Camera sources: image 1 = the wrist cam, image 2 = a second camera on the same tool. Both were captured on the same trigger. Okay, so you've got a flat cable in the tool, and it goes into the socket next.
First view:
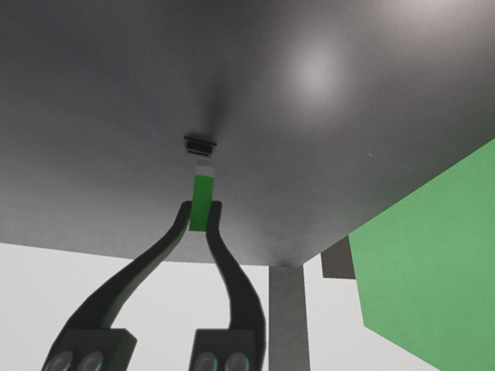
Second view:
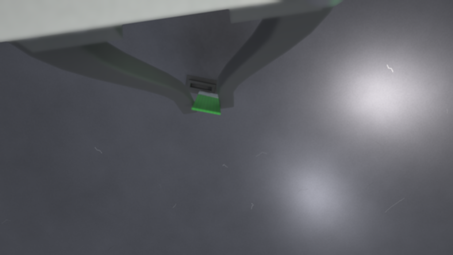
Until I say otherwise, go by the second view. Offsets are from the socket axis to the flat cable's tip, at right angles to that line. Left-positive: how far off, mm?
-4.5 mm
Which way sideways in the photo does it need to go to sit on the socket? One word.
left
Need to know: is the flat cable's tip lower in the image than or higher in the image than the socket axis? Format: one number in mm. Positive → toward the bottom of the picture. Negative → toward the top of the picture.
+3.2
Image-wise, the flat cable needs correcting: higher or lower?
Higher
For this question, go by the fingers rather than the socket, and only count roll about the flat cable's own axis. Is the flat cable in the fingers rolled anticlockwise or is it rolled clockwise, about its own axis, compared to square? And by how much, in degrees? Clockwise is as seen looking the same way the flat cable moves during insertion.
Clockwise, 19°
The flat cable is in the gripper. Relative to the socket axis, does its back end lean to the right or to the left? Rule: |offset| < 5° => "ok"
ok
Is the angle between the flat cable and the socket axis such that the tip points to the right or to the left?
Left
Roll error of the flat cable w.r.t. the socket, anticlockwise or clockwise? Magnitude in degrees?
Clockwise, 1°
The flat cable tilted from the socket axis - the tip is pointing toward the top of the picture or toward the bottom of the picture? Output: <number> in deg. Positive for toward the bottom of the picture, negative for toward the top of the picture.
-2
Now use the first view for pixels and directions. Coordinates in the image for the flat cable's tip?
[206, 161]
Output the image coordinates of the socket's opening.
[198, 153]
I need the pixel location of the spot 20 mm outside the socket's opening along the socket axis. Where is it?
[192, 184]
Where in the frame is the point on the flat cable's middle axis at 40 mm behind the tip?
[199, 228]
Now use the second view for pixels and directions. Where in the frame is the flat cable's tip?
[209, 93]
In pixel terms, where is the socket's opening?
[201, 87]
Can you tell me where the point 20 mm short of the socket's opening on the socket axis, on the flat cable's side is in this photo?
[196, 91]
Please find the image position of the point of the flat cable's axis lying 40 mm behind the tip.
[206, 110]
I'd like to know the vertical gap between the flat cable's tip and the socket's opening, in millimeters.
2.4 mm
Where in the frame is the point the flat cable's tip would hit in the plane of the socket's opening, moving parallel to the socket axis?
[209, 93]
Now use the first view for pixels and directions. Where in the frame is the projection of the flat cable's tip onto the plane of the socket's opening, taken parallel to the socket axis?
[206, 157]
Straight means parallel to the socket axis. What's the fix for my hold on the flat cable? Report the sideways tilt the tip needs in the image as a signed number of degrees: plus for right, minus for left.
3°
